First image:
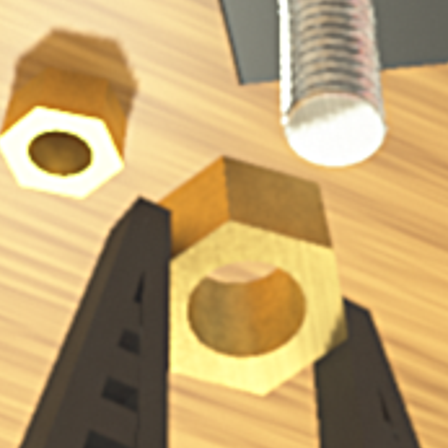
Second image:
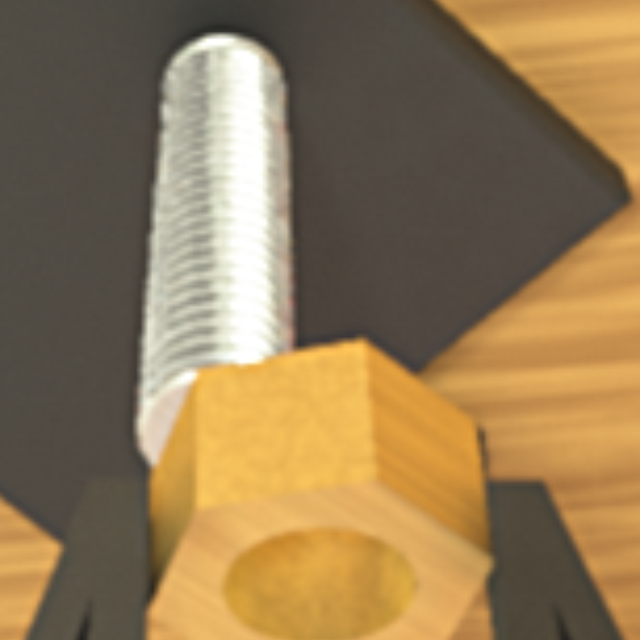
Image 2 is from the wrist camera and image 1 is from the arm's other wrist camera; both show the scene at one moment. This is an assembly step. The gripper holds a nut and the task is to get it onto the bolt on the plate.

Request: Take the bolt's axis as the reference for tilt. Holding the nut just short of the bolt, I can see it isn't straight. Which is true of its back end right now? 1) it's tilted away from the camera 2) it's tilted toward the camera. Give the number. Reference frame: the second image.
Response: 1
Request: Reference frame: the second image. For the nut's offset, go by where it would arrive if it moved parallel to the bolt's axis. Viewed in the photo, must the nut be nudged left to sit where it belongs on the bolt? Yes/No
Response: Yes
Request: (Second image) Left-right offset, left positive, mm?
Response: -6.7 mm
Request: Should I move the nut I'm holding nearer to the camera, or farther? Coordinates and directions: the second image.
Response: I should move it farther.
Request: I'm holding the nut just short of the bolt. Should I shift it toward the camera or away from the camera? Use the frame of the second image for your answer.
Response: I should shift it away from the camera.
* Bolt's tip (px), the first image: (335, 131)
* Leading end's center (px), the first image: (238, 237)
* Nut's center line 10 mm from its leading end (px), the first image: (246, 308)
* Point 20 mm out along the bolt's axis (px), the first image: (345, 287)
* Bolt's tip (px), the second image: (216, 435)
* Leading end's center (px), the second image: (311, 443)
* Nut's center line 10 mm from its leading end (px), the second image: (319, 584)
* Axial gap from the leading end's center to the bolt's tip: 11.5 mm
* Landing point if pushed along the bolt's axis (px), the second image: (306, 329)
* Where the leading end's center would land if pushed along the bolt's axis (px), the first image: (240, 153)
